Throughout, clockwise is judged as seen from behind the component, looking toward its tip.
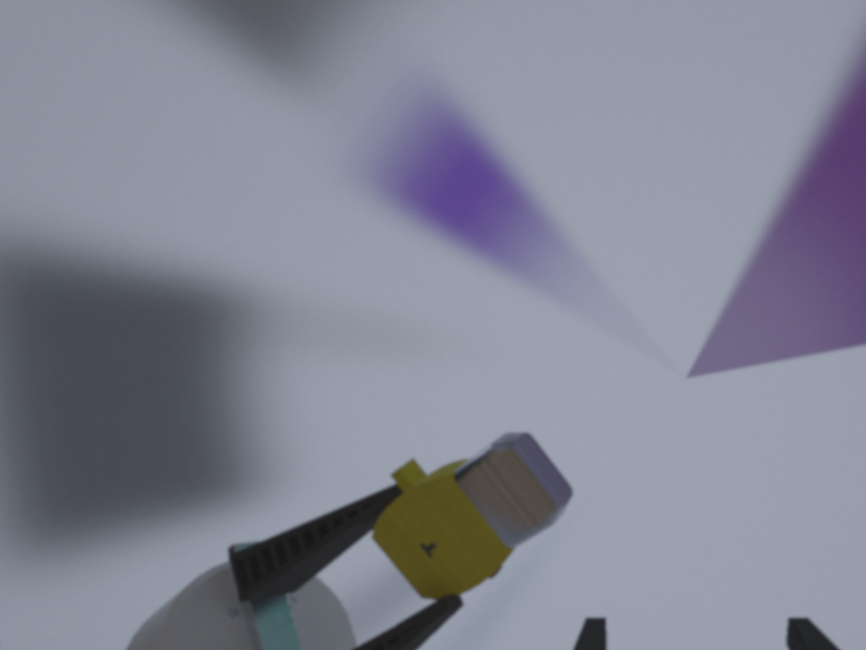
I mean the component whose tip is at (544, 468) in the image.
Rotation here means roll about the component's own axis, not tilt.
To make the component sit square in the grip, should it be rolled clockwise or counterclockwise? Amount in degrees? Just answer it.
counterclockwise, 27 deg
